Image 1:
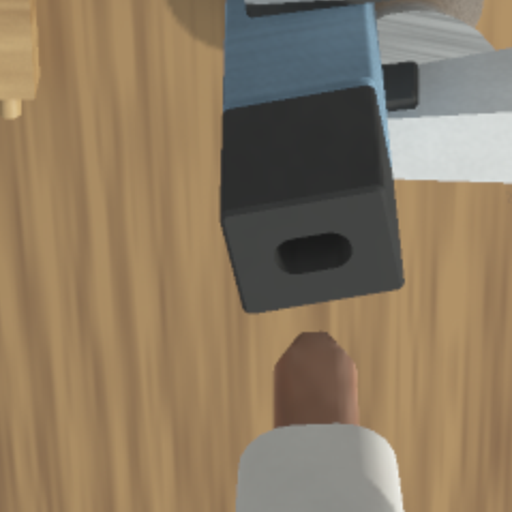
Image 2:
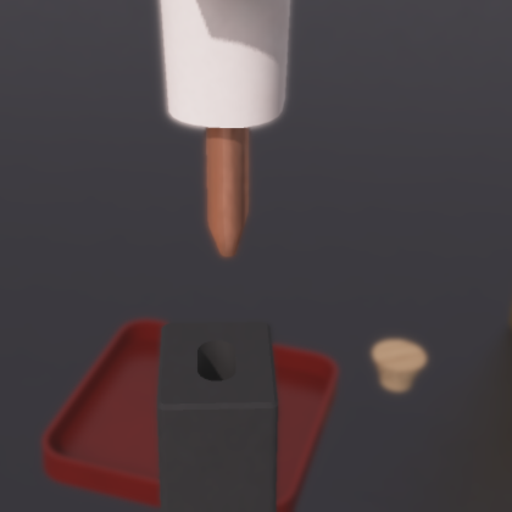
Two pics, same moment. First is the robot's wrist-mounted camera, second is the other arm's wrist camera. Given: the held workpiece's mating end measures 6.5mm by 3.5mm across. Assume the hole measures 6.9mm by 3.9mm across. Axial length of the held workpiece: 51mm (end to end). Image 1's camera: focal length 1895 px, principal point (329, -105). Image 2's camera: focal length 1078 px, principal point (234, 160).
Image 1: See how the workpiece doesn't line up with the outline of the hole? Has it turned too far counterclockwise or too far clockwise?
clockwise
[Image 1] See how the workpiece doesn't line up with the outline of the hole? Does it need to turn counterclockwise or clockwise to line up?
counterclockwise
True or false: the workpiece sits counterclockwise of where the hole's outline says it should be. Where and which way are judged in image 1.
False.
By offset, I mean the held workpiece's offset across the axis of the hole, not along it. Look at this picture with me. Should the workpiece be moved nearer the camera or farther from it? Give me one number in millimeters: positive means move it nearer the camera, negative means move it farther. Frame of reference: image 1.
-1.2 mm
